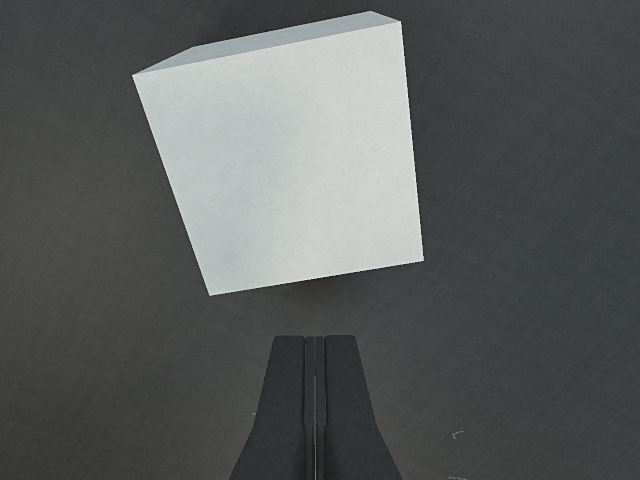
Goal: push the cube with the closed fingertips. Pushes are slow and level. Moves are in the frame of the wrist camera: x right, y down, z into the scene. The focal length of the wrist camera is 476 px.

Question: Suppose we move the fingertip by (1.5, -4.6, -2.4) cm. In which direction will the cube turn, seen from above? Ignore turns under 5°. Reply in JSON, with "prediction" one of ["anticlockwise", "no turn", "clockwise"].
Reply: {"prediction": "anticlockwise"}
